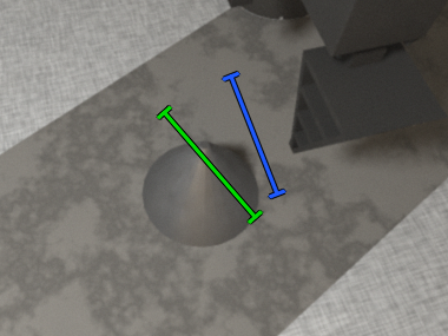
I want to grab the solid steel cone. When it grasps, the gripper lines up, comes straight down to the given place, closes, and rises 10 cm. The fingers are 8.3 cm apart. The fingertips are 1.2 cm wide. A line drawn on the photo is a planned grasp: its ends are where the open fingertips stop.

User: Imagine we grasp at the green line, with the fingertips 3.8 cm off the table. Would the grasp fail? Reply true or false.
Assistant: true
